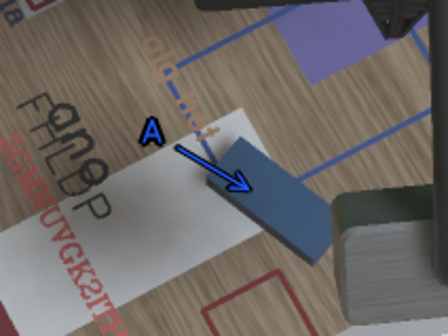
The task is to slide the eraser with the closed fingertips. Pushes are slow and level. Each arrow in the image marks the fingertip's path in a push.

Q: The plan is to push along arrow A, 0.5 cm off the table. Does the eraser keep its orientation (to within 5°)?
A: Yes
